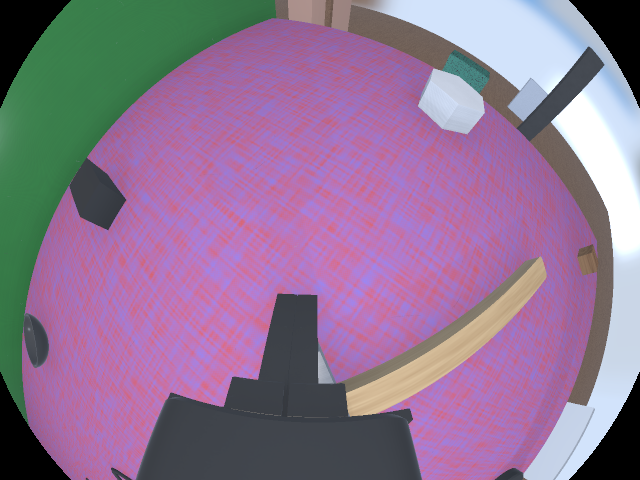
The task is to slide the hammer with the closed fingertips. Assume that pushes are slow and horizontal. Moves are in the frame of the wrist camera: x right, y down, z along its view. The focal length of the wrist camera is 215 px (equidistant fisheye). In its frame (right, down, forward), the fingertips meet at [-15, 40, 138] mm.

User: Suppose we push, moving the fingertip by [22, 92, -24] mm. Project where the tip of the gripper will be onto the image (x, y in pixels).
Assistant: [330, 424]

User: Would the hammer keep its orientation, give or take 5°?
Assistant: No.

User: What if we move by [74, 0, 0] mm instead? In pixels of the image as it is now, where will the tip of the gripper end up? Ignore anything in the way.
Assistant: [404, 297]

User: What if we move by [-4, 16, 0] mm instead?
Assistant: [291, 322]

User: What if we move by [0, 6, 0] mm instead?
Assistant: [297, 309]
